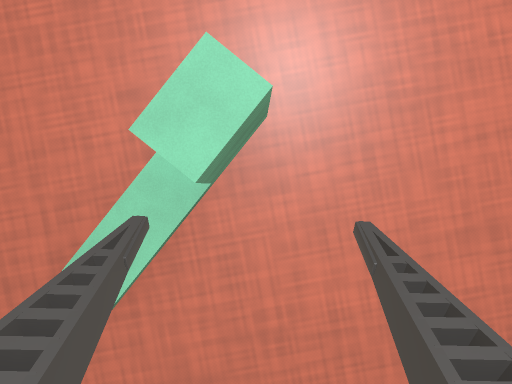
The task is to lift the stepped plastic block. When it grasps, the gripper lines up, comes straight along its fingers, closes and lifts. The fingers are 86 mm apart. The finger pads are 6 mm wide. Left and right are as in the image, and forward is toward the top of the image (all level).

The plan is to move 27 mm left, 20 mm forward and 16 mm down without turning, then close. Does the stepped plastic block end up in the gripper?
No

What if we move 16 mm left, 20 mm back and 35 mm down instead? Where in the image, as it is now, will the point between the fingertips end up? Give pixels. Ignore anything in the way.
(223, 252)

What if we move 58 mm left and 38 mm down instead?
(144, 215)

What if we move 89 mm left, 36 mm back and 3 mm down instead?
(45, 306)

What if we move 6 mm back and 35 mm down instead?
(252, 226)

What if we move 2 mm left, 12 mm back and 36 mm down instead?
(247, 239)

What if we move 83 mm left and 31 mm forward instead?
(51, 148)

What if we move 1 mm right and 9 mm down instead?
(253, 221)
